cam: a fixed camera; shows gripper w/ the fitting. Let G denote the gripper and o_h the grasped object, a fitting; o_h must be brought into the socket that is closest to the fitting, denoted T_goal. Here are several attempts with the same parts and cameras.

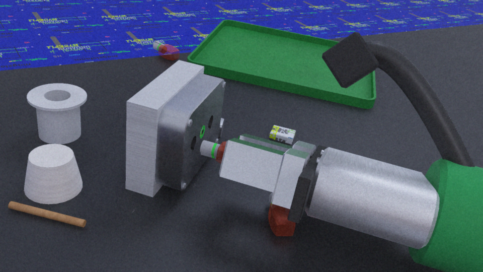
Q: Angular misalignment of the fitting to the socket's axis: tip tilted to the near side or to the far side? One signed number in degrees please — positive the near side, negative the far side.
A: 0.9
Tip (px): [202, 146]

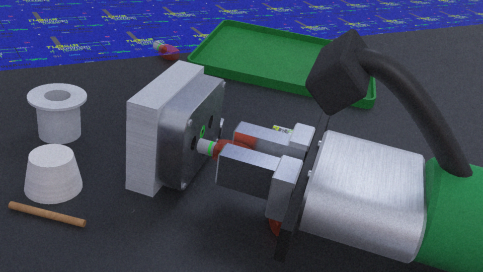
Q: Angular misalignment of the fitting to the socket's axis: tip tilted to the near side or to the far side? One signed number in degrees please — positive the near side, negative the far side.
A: -0.1
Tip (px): [198, 144]
